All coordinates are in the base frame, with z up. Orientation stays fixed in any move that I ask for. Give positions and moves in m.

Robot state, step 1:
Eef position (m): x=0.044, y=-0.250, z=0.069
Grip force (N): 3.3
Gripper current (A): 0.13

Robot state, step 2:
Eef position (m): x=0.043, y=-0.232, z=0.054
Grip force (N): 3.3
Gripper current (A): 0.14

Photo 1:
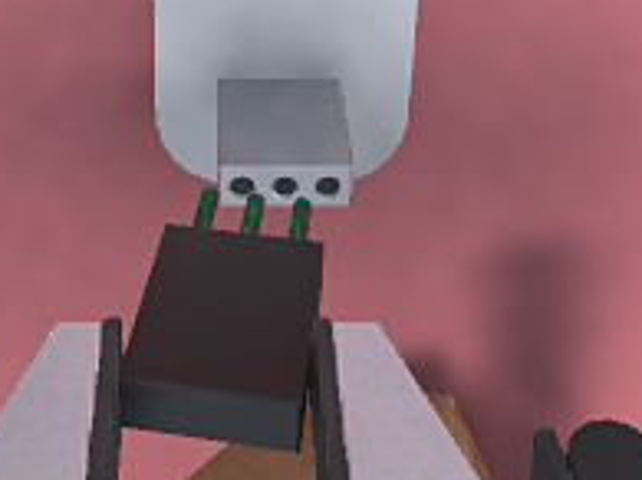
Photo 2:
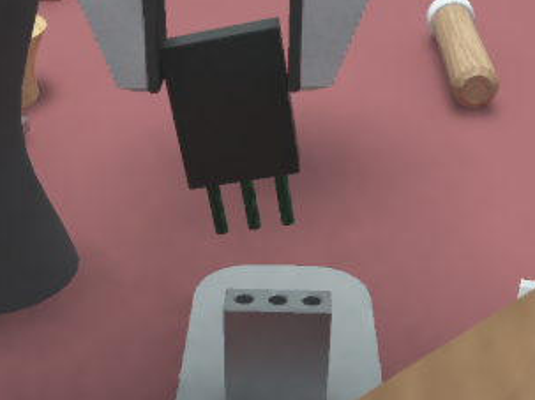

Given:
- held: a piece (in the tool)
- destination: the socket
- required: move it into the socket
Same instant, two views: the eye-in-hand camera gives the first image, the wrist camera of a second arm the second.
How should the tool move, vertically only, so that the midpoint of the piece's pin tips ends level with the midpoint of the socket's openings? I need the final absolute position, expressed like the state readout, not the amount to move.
x=0.043, y=-0.232, z=0.045

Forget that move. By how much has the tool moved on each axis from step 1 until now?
x=-0.001, y=0.018, z=-0.015

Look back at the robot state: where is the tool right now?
x=0.043, y=-0.232, z=0.054

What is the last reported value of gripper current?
0.14 A
